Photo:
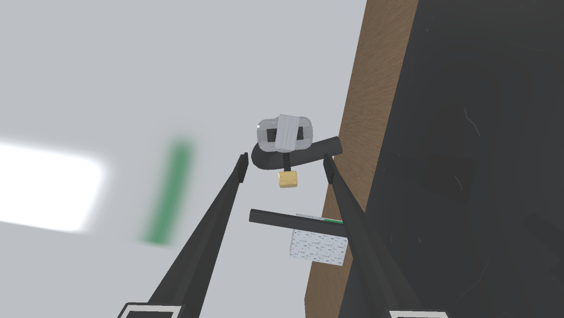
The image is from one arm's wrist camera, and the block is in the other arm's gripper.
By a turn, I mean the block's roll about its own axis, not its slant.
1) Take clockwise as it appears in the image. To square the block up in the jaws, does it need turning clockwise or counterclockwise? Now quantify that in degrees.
13° counterclockwise
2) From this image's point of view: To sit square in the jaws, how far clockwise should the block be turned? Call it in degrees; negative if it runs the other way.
-13
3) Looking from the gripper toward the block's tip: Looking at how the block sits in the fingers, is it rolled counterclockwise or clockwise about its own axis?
counterclockwise
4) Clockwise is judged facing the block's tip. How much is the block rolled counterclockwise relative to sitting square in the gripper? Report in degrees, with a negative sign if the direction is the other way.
-13
